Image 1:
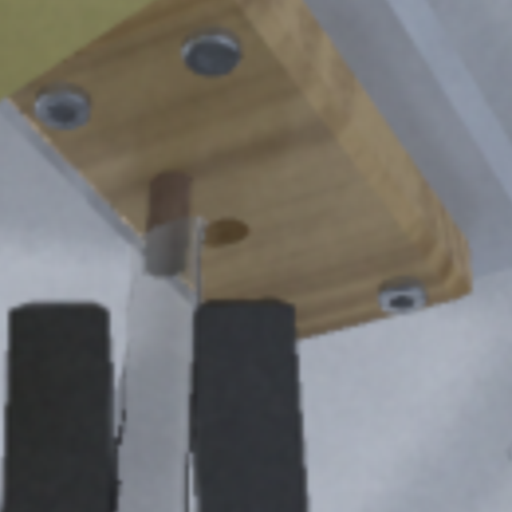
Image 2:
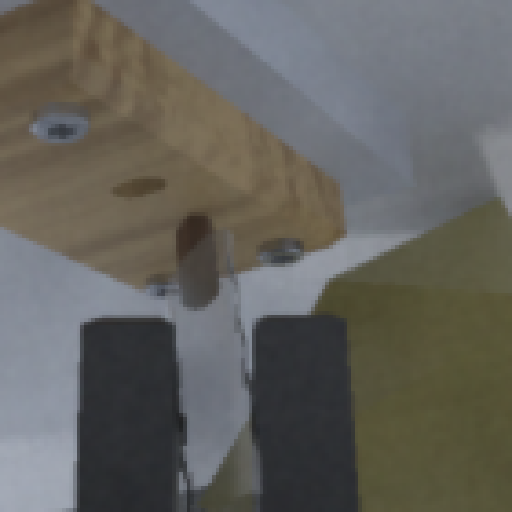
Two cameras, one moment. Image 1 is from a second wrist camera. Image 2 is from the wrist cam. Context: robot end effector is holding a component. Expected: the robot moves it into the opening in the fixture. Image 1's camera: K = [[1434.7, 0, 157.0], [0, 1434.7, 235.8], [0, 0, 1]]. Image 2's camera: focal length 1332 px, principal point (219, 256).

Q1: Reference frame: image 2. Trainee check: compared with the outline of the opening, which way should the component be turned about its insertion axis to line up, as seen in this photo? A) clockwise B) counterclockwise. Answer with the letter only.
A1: A
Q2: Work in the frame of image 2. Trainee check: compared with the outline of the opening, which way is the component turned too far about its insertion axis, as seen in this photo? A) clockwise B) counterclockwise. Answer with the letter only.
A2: B
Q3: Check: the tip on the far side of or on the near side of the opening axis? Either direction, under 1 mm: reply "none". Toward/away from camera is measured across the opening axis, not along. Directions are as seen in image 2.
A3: far side
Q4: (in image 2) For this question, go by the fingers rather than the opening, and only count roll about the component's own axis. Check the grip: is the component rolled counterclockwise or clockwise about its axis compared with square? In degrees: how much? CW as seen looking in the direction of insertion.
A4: Can't tell exactly from this view: probably between 49.0° clockwise and 17.0° clockwise. I'd look again from closer, or from another side.
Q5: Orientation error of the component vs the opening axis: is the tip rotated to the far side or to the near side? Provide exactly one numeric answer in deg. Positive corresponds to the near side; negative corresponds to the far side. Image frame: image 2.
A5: -17.9
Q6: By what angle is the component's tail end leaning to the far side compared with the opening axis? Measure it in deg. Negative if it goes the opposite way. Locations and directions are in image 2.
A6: -17.9
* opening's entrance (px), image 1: (221, 233)
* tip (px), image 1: (170, 179)
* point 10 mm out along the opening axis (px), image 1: (218, 321)
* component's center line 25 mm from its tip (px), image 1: (152, 457)
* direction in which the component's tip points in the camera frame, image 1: [0.06, -0.95, 0.32]
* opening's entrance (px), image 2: (139, 187)
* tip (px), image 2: (193, 227)
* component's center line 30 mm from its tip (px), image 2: (223, 493)
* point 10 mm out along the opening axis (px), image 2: (146, 287)
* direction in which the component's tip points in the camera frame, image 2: [-0.10, -0.77, 0.63]
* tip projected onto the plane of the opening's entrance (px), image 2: (192, 220)
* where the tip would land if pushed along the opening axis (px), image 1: (171, 172)
